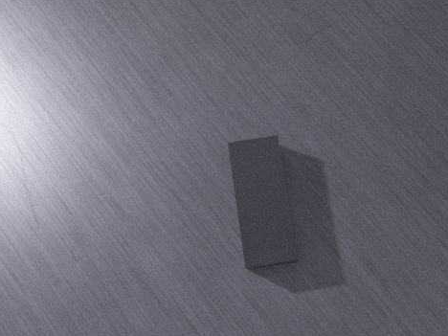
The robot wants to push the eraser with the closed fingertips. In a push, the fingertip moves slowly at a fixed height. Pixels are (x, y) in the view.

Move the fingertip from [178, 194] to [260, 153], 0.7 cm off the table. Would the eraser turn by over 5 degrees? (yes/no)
yes
